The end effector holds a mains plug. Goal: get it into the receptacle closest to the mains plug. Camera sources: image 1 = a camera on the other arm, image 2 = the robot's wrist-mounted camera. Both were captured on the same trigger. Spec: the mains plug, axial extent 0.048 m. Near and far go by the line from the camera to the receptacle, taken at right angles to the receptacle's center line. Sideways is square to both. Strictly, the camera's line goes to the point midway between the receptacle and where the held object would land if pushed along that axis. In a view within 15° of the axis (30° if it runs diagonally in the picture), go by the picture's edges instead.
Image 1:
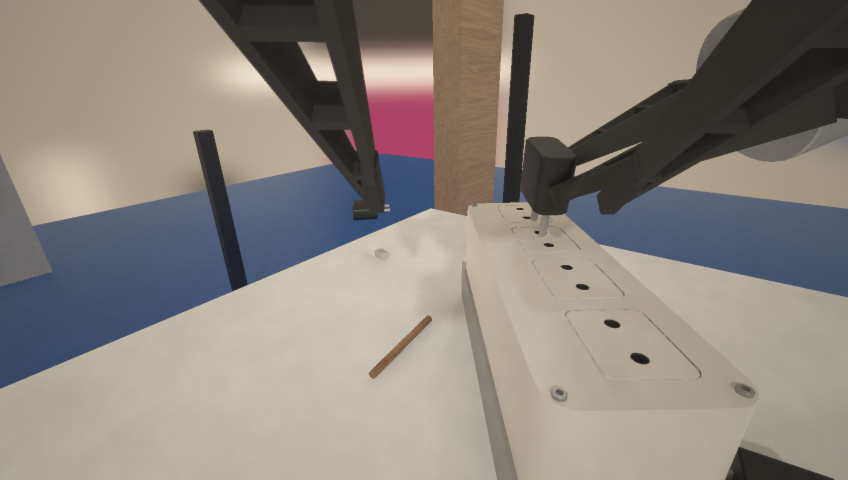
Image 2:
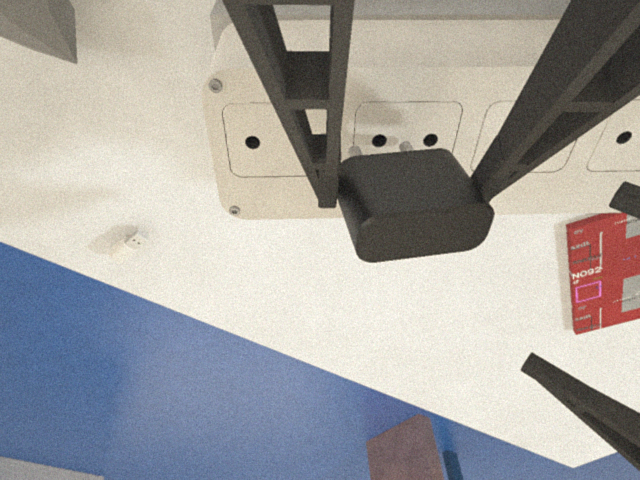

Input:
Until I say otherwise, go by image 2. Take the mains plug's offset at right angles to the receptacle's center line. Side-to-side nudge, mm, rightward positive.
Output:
9.5 mm

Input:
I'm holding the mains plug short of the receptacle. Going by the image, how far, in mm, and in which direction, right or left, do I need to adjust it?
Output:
9.5 mm, right

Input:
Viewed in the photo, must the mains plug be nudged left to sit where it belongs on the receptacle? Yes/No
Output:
No

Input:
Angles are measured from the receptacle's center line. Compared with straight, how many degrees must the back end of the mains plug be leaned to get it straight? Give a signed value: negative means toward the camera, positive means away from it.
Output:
-3°

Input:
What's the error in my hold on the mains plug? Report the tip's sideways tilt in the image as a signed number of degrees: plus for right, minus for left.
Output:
-7°
